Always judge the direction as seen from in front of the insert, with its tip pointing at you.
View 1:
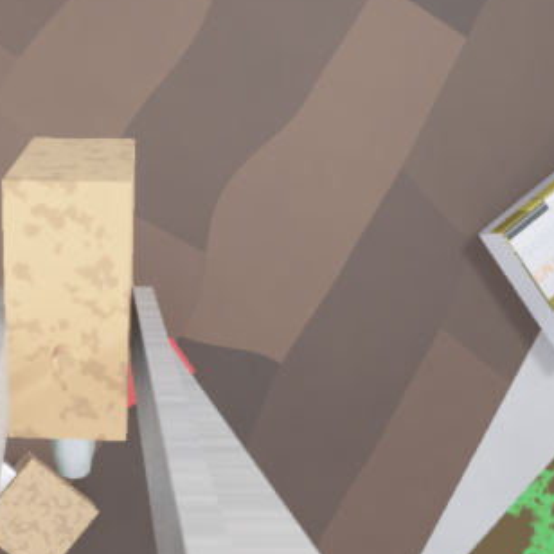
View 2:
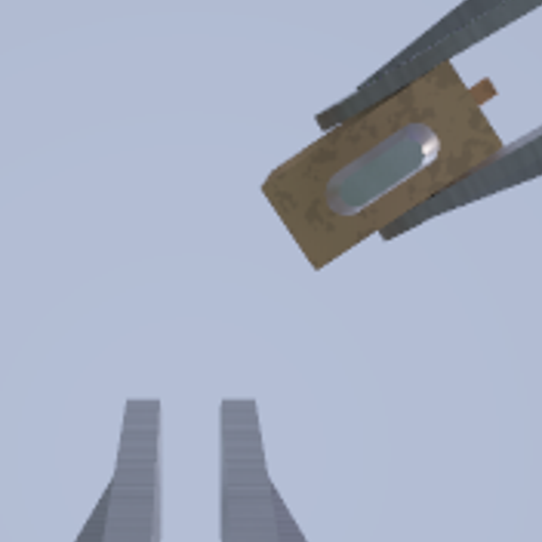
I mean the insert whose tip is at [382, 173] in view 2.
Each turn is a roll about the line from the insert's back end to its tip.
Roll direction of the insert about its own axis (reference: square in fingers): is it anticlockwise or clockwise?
Anticlockwise
